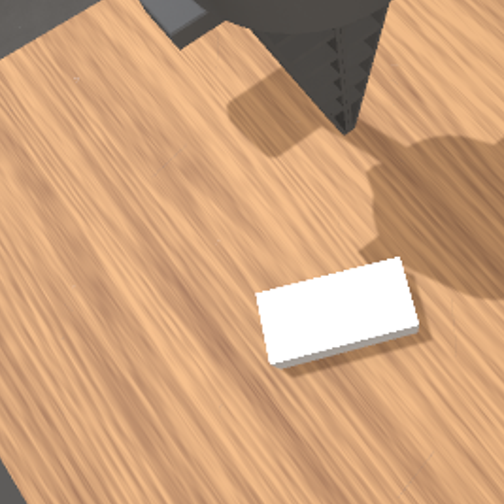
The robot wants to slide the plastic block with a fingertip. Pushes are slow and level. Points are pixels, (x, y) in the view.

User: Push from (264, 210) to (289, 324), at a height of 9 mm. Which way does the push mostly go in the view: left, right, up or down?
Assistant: down

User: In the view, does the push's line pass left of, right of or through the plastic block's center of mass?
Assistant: Left of it

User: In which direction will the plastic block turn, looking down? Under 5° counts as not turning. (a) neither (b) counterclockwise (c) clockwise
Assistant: b
